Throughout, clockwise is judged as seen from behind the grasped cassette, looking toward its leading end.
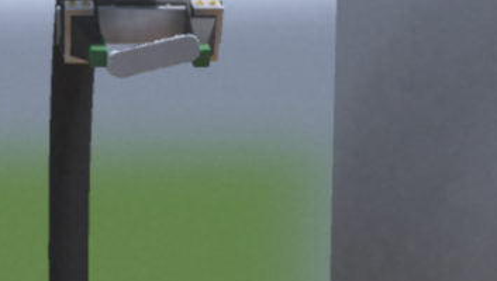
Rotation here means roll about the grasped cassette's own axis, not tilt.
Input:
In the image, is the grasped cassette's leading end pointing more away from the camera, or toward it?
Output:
toward
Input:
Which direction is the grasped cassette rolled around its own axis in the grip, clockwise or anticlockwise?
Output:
clockwise
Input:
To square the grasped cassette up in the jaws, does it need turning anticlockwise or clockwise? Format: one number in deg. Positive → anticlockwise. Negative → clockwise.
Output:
13
